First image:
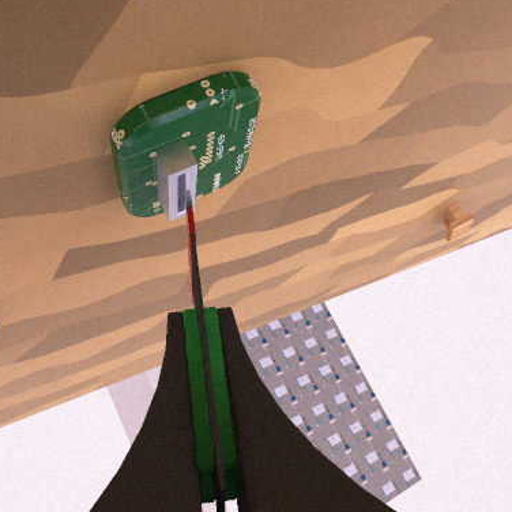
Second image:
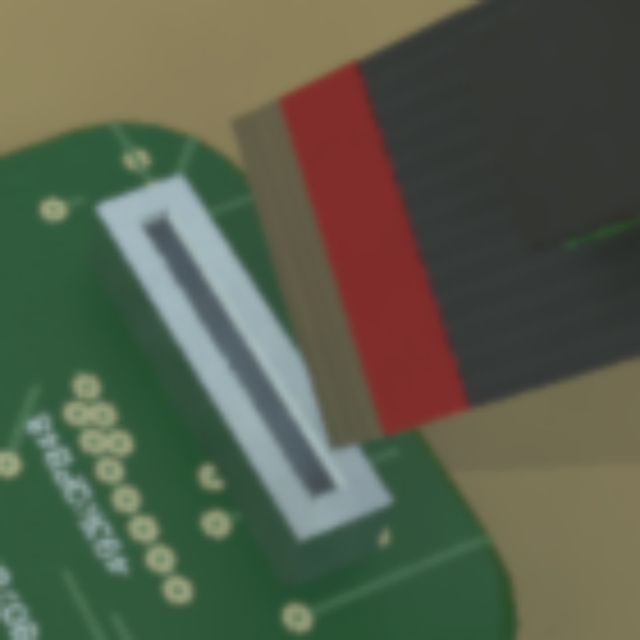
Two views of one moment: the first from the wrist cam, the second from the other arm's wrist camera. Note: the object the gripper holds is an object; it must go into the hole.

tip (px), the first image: (189, 226)
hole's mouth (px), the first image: (182, 195)
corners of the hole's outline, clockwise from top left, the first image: (179, 176), (186, 173), (185, 211), (178, 214)
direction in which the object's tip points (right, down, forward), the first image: [-0.10, -0.65, 0.75]
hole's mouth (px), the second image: (237, 347)
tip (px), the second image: (286, 281)
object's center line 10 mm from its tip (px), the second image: (417, 229)
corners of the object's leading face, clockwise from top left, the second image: (230, 120), (244, 118), (345, 449), (331, 452)
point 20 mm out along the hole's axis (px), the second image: (291, 111)
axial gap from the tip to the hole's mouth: 6.1 mm
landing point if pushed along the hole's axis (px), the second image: (270, 348)
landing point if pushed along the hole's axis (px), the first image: (174, 197)

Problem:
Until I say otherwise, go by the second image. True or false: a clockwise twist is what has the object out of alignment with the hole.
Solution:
True

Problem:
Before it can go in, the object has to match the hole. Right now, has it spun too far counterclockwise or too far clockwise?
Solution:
clockwise

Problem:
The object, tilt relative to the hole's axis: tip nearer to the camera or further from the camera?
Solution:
further

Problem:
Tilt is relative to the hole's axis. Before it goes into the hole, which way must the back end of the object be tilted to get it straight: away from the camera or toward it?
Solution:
The back end must be tilted 7° away from the camera.

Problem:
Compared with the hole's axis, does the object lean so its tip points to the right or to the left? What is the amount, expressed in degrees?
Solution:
left, 31°

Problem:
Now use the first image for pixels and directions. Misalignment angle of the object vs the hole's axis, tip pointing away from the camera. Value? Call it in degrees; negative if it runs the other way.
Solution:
+29

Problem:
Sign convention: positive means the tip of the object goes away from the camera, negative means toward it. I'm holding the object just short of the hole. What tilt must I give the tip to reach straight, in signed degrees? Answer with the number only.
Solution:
-29

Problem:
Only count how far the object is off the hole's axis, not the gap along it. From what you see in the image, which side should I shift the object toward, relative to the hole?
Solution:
The right

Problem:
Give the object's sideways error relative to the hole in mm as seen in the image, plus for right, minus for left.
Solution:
-1.4 mm
